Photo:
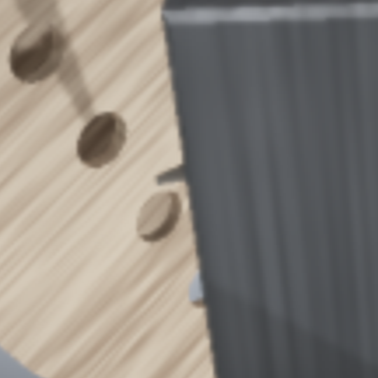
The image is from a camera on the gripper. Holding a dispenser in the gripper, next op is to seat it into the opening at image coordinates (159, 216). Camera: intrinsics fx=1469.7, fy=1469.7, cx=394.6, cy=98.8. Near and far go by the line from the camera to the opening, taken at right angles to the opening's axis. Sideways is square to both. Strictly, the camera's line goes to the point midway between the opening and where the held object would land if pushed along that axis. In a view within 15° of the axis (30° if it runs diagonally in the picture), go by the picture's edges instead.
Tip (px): (159, 179)
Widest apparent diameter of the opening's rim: 57 px
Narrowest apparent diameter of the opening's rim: 39 px
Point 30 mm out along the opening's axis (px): (294, 302)
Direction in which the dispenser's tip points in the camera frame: [-0.71, 0.21, 0.67]
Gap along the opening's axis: 7.3 mm
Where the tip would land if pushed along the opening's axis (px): (127, 160)
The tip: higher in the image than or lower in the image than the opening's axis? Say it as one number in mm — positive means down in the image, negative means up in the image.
-4.5
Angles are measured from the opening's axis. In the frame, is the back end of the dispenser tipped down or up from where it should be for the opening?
up
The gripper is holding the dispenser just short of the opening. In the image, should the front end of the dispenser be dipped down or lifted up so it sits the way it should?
up
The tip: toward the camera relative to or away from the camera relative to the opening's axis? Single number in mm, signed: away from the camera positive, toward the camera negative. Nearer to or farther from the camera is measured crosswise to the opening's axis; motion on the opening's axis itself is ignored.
-11.9
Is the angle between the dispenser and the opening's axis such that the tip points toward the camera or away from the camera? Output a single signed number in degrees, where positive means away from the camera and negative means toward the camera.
19
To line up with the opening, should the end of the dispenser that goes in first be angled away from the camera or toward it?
toward
